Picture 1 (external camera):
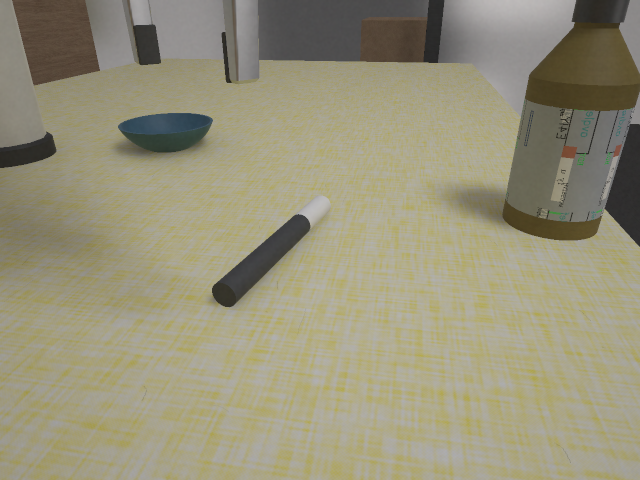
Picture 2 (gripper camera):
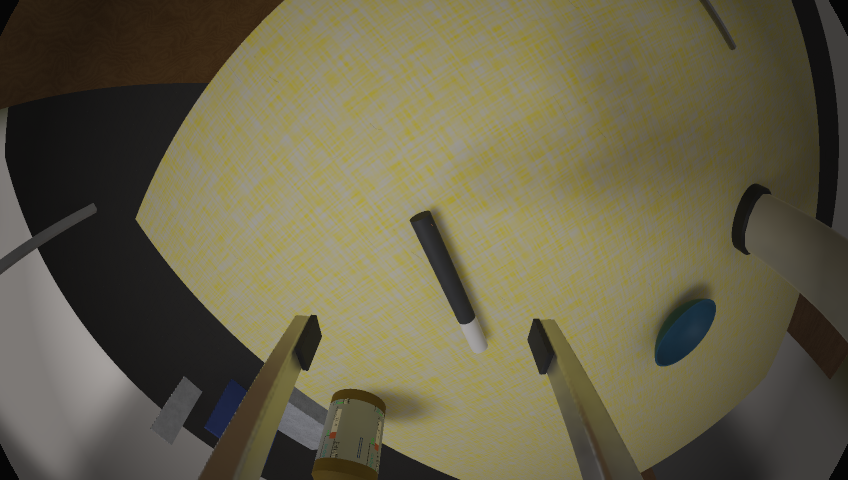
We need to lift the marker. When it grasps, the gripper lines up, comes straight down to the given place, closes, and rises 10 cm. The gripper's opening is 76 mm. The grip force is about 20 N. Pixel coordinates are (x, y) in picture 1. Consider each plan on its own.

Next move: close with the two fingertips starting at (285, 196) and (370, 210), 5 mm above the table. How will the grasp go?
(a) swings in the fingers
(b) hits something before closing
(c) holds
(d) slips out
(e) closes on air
e

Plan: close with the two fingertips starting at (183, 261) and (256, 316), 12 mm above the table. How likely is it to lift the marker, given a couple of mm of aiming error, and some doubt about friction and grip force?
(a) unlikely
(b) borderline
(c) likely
a

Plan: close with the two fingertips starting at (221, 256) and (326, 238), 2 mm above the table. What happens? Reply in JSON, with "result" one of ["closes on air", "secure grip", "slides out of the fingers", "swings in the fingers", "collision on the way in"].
{"result": "secure grip"}
